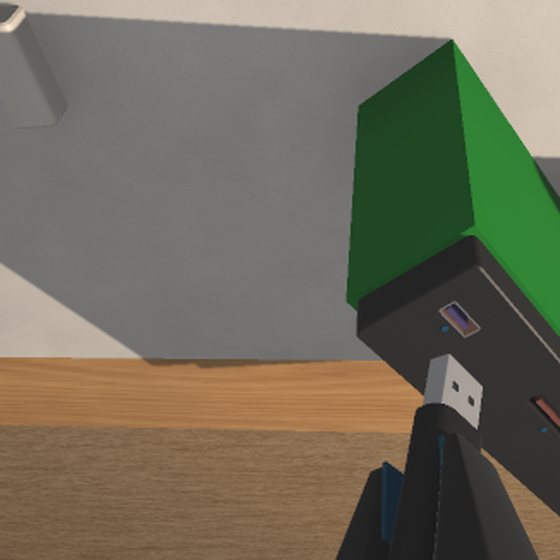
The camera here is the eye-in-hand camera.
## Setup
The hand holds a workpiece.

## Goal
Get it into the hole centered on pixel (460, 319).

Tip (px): (457, 373)
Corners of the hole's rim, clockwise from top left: (440, 310), (454, 302), (479, 328), (465, 336)
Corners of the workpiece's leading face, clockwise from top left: (429, 358), (449, 352), (483, 386), (464, 392)
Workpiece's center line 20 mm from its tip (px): (443, 461)
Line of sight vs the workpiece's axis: 53.5°
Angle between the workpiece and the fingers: 11.9°
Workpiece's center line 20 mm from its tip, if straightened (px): (463, 455)
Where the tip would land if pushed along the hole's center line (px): (444, 209)
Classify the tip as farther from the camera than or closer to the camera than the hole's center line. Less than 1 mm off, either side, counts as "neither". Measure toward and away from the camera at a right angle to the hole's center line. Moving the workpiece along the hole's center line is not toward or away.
Closer
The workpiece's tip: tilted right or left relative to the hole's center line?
Right
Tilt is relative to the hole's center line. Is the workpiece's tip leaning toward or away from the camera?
It's leaning toward the camera.
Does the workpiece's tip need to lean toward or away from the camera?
It needs to lean away from the camera.
